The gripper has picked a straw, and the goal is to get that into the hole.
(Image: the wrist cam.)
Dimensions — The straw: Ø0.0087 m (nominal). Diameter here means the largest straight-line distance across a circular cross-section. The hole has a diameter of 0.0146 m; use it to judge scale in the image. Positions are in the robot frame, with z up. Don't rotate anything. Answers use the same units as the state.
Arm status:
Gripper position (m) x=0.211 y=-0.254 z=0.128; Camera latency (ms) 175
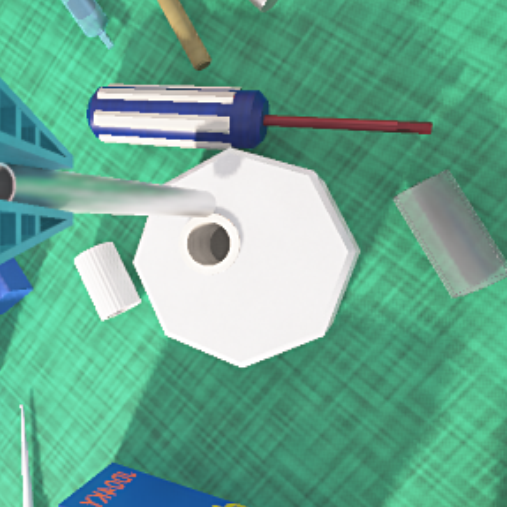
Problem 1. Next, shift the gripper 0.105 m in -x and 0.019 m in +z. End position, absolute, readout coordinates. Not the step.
x=0.106 y=-0.254 z=0.147
